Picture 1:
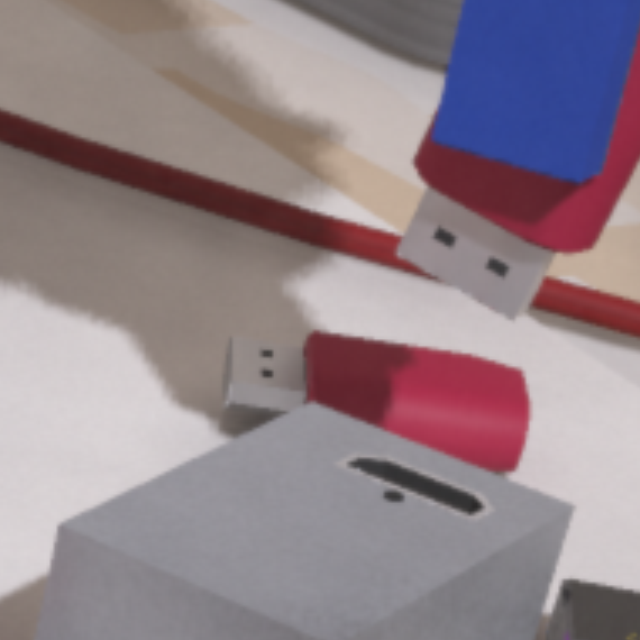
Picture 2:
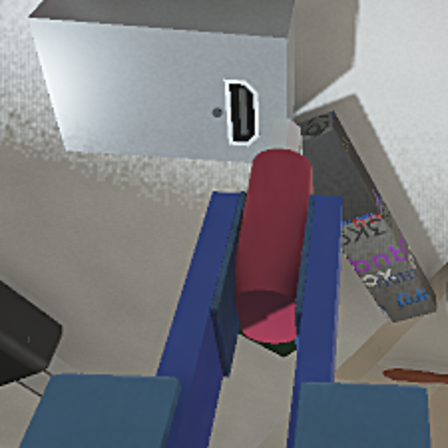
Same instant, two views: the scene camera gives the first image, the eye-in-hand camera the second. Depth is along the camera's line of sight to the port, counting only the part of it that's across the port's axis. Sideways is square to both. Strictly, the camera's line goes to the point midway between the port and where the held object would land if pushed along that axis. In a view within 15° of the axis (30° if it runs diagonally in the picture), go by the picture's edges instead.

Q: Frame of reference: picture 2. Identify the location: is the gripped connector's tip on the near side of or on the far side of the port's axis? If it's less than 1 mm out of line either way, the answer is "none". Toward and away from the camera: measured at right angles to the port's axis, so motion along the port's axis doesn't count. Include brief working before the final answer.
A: Picture 2: tip at (289,145), port at (242,114)
Picture 1: tip at (462,282), port at (418,484)
Let g be the gap along the axis, d the offset away from picture 2's camera, and s the offset to the right in picture 2
s ≈ 9.8 mm
In picture 2 it looks 3.1 mm out along the axis: 0.58 g + 0.81 d - 0.05 s = 3.1
In picture 1 it looks 20.5 mm out along the axis: 0.92 g - 0.21 d + 0.33 s = 20.5
Solving: g = 17.0 mm, d = -7.7 mm
Answer: Near side

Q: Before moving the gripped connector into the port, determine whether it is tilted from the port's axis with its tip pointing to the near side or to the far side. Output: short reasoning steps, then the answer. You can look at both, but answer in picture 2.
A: If it were straight, the gripped connector would be seen about 37° from end-on
It's seen about 49° from end-on
Its back end leans 49 - 37 = 12° to the far side, so its tip points to the near side
Answer: Near side

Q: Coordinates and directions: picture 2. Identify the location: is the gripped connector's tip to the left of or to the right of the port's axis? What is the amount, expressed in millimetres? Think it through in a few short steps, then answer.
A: Tip at (289,145), port at (242,114)
Gap along the axis ≈ 17.0 mm
Pushed straight in, it lands at (297,93)
Its miss has a component of 49.2 px right
Scale that way ≈ 5.02 px/mm
Offset = 49.2 / 5.02 = 9.8 mm
Answer: Right, 9.8 mm
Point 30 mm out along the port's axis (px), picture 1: (496,201)
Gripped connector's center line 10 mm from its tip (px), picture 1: (505,196)
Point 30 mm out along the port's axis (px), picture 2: (217,214)
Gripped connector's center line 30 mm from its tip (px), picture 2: (270,293)
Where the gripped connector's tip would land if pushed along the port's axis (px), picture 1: (420,435)
